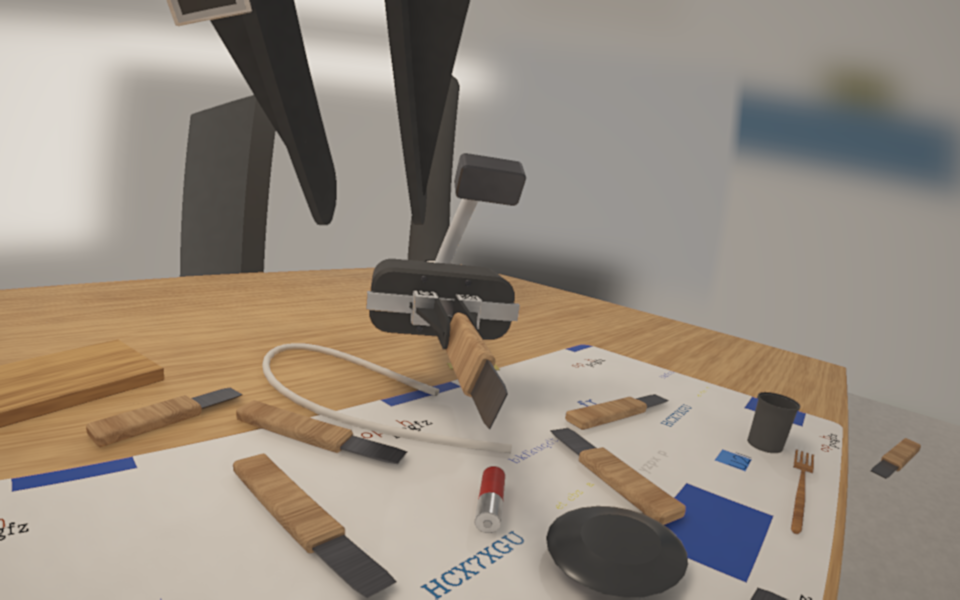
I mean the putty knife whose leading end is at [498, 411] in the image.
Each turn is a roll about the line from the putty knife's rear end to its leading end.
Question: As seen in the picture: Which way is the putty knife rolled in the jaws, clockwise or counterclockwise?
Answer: Clockwise
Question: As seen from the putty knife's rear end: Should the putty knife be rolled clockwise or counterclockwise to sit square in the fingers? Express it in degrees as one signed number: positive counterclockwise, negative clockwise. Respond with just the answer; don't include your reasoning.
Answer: -18
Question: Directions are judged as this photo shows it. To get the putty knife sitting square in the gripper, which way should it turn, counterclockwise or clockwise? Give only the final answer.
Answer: Counterclockwise
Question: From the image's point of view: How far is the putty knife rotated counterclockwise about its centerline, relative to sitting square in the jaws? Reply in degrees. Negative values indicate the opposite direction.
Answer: -18
